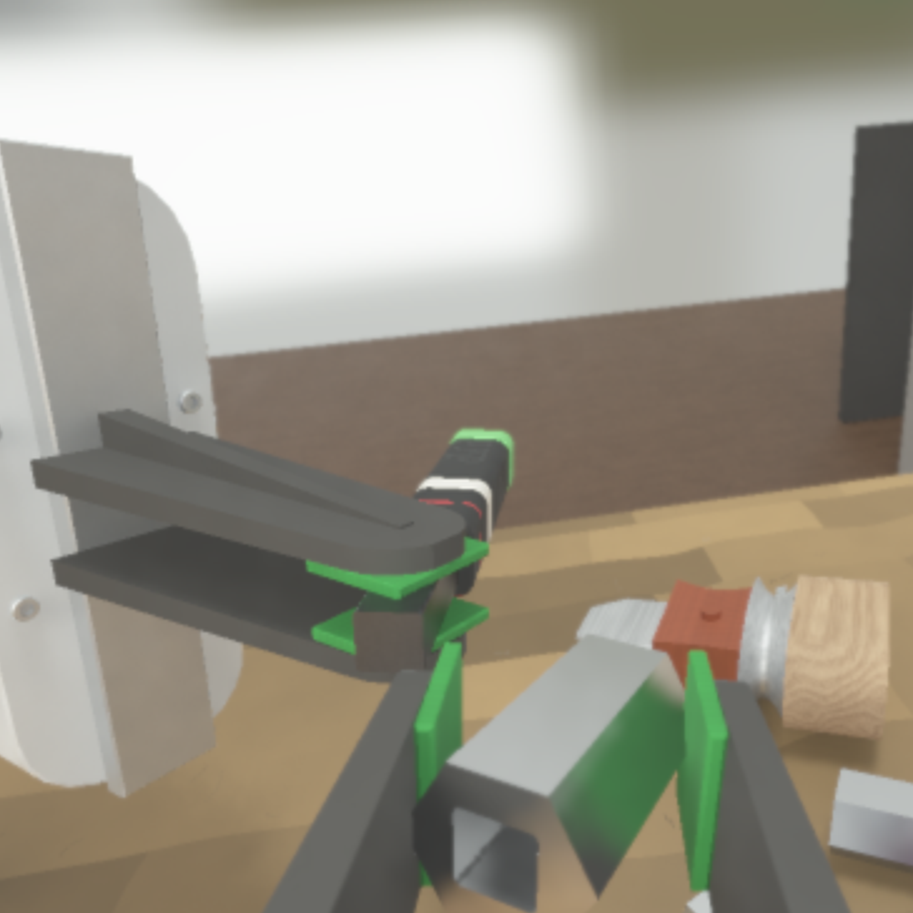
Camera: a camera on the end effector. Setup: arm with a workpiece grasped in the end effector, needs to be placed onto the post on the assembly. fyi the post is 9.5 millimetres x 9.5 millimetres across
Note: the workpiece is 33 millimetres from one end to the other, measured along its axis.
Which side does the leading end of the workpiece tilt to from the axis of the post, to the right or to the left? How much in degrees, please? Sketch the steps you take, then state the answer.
Leading end at (623, 706)
30 mm back along its center line: (511, 841)
If it were straight, that would be at (633, 867)
The difference has a component of 121.6 px to the left
At about 9.58 px/mm, that's 121.6 / 9.58 = 12.7 mm
Its tail end leans asin(12.7 / 30) = 25° that way, so its leading end points to the right
=> right, 25°
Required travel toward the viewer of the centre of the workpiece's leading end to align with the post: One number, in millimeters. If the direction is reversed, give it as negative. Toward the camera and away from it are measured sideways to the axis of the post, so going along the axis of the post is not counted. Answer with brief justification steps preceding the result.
Leading end at (623, 706), post at (388, 643)
Gap along the axis ≈ 5.5 mm
Pushed straight on, it lands at (622, 685)
Its miss has a component of 0.1 px away from the viewer
Scale that way ≈ 6.18 px/mm
Offset = 0.1 / 6.18 = 0.0 mm
=> 0.0
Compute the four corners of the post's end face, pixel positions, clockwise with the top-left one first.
(352, 611), (422, 613), (424, 673), (356, 671)
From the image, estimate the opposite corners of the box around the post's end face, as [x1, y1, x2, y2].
[352, 611, 424, 673]
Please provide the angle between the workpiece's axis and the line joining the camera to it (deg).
37°
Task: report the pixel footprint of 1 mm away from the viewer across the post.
6.3
